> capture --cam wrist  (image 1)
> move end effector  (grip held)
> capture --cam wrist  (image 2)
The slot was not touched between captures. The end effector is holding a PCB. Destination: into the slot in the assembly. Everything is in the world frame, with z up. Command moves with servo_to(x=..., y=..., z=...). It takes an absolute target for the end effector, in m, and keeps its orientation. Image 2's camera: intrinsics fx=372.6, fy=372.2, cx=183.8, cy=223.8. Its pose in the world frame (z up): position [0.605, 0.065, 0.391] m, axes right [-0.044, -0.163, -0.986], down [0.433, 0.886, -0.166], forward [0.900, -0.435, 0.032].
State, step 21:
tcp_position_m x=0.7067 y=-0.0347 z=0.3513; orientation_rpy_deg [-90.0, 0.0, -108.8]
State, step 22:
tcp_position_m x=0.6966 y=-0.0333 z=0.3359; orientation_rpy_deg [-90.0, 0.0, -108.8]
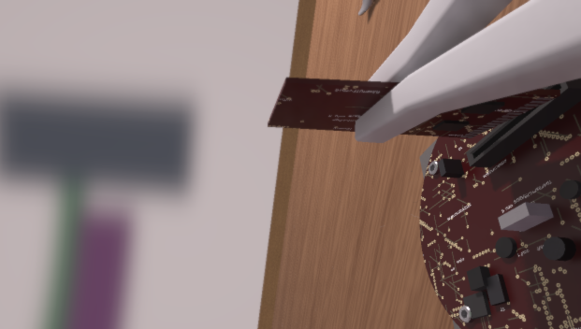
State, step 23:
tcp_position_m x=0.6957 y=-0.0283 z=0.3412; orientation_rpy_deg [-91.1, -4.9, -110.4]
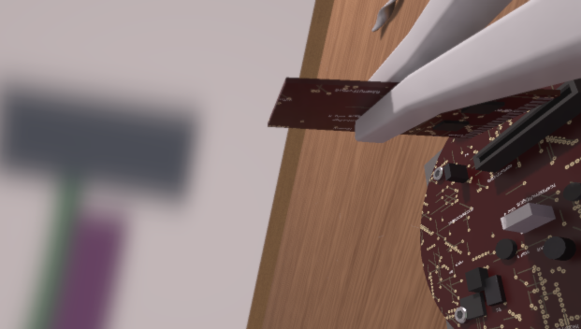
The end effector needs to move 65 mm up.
servo_to(x=0.6957, y=-0.0283, z=0.4062)

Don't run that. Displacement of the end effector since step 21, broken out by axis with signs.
x=-0.0110 y=0.0064 z=-0.0101
